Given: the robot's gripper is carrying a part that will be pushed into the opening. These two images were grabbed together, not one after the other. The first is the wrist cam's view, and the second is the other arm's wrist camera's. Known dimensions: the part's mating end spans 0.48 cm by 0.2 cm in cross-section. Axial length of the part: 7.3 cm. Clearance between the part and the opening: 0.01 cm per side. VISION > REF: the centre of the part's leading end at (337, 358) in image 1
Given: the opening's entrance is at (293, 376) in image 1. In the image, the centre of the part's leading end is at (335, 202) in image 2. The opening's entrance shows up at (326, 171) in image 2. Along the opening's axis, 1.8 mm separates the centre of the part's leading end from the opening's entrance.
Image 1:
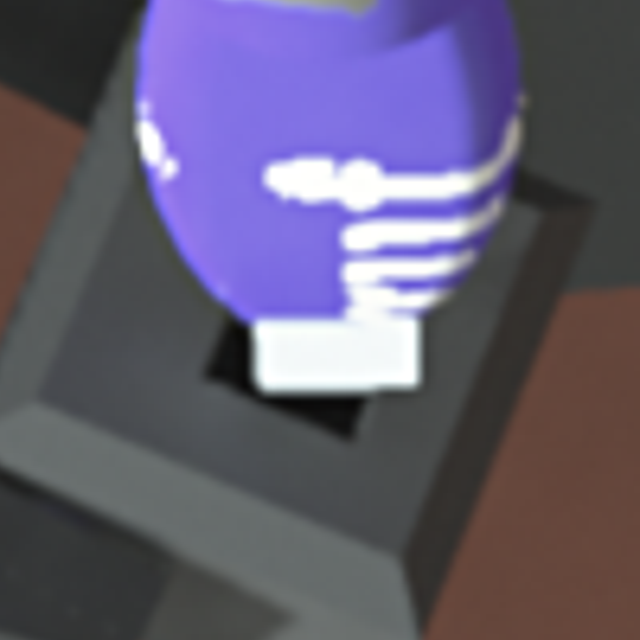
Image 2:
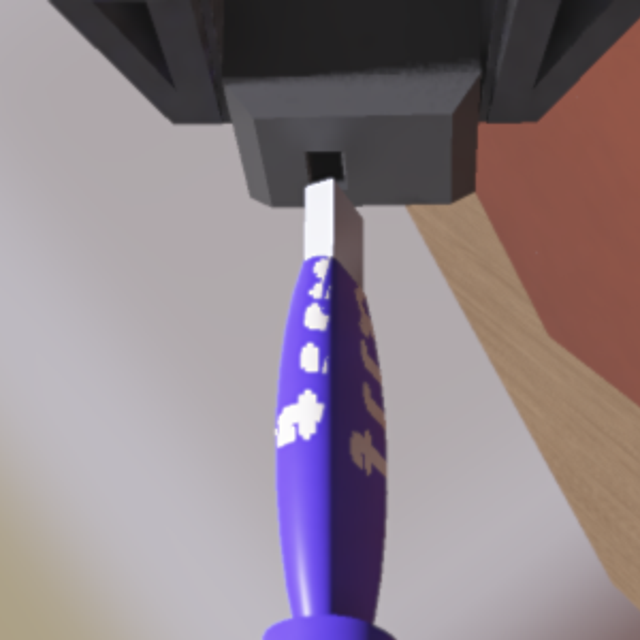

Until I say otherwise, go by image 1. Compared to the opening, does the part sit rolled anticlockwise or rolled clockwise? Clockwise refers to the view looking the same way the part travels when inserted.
Anticlockwise
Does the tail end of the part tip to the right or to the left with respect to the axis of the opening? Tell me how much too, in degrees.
Left, 10°
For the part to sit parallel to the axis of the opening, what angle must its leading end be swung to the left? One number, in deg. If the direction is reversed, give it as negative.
10
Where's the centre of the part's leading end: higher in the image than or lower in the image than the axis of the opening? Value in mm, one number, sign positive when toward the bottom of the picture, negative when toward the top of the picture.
0
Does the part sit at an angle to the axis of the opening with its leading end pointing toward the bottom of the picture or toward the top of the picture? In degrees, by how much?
Down, 4°
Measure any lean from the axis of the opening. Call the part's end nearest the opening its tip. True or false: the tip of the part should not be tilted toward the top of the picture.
False
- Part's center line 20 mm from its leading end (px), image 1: (331, 107)
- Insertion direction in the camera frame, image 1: [-0.17, 0.15, 0.97]
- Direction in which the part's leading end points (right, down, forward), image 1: [0.01, 0.22, 0.97]
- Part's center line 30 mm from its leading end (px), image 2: (331, 612)
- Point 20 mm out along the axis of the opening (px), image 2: (326, 455)
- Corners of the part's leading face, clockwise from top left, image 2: (306, 185), (332, 177), (364, 218), (338, 225)
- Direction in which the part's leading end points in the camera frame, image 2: [-0.01, -0.89, 0.46]
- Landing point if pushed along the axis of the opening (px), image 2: (335, 177)
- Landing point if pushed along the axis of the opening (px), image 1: (327, 373)
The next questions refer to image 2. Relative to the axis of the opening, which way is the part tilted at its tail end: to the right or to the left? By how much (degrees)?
Left, 1°
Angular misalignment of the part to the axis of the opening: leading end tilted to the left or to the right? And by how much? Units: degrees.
Right, 1°
